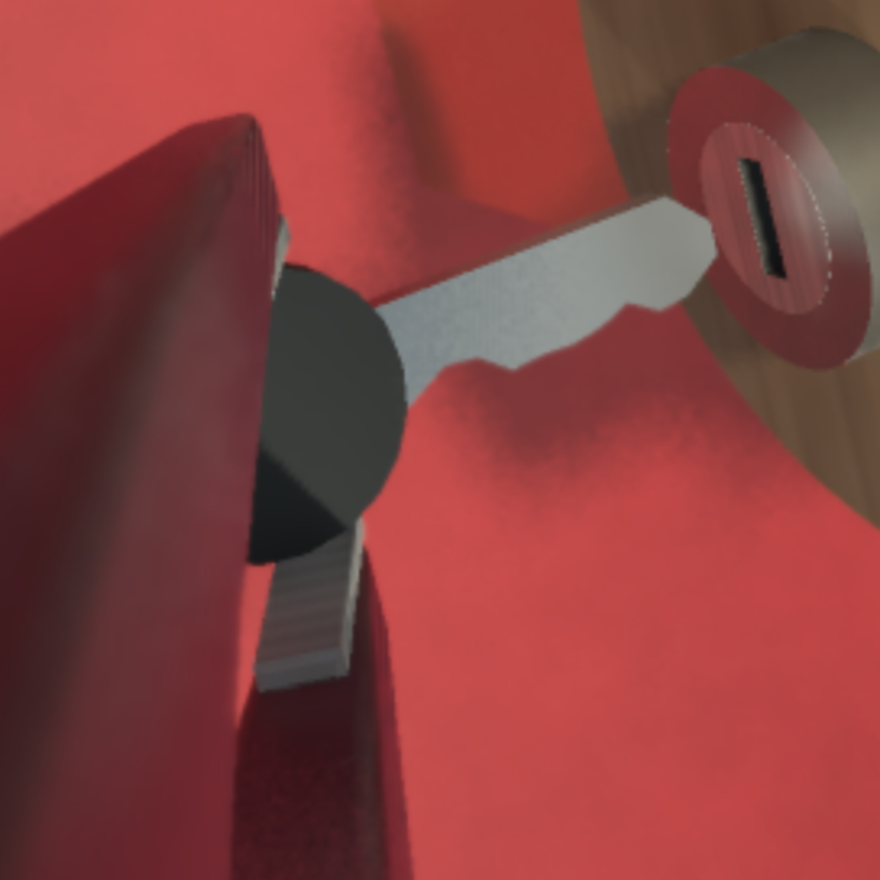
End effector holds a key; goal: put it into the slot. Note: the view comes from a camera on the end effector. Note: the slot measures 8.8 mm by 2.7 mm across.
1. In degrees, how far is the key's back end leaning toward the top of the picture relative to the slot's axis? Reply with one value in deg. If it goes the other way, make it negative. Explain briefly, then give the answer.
Leading end at (705, 235)
30 mm back along its center line: (317, 389)
If it were straight, that would be at (321, 399)
The difference has a component of 9.8 px toward the top of the picture
At about 16.18 px/mm, that's 9.8 / 16.18 = 0.6 mm
Its back end leans asin(0.6 / 30) = 1° that way, so its leading end points toward the bottom of the picture
=> 1
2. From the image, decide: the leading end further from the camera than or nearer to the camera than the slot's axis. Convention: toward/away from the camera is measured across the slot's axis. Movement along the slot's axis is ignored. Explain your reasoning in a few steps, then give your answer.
Leading end at (705, 235), slot at (762, 218)
Gap along the axis ≈ 4.2 mm
Pushed straight in, it lands at (753, 215)
Its miss has a component of 6.9 px further from the camera
Scale that way ≈ 7.39 px/mm
Offset = 6.9 / 7.39 = 0.9 mm
=> further
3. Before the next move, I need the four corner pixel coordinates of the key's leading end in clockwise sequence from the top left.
(694, 216), (710, 221), (717, 254), (701, 249)
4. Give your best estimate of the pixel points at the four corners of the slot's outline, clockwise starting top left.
(737, 156), (760, 161), (788, 280), (765, 273)
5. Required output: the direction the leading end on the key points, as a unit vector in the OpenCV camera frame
[0.88, -0.27, 0.39]
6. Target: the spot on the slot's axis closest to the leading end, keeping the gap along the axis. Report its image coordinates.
(714, 238)
